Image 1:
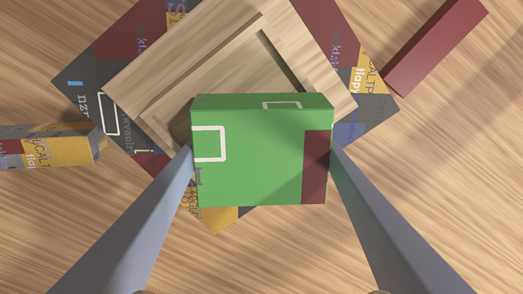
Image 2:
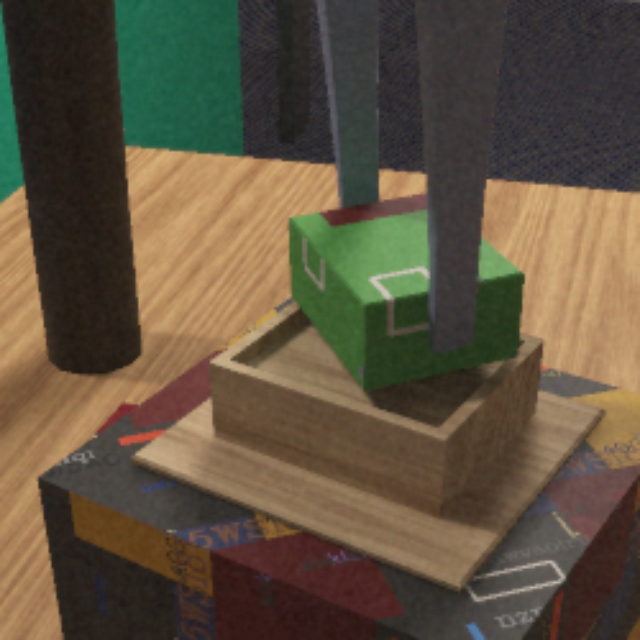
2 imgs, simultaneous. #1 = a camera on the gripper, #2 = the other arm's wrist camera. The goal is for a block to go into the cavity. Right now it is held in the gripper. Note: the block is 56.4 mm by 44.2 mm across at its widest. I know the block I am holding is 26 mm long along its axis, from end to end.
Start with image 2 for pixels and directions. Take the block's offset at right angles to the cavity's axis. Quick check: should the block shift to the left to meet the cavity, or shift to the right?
It should shift to the left.
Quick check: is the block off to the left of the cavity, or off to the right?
It's off to the right.
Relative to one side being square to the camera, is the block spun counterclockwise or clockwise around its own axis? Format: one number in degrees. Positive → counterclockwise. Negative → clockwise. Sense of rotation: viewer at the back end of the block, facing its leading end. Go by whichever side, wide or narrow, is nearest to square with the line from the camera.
+24
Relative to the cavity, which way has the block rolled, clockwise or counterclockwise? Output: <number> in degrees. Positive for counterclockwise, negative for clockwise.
-37
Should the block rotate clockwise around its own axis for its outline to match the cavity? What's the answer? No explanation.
No
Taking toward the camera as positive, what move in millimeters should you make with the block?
12.3 mm
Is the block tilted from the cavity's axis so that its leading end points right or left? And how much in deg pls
Right, 1°
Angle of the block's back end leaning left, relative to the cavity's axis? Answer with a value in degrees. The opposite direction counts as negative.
+1
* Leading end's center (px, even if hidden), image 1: (259, 137)
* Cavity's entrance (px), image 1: (240, 117)
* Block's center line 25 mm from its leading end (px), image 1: (262, 160)
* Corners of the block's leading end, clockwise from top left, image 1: (198, 94), (319, 93), (313, 175), (204, 178)
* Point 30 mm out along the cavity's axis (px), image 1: (241, 144)
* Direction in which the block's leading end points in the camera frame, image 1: [-0.05, -0.40, 0.91]
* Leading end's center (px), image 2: (398, 326)
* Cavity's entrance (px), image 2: (378, 350)
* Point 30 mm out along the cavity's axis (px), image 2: (381, 249)
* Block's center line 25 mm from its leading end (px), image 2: (400, 245)
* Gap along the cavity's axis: 0.9 mm
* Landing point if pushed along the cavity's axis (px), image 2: (398, 329)
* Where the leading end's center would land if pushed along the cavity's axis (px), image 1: (259, 136)
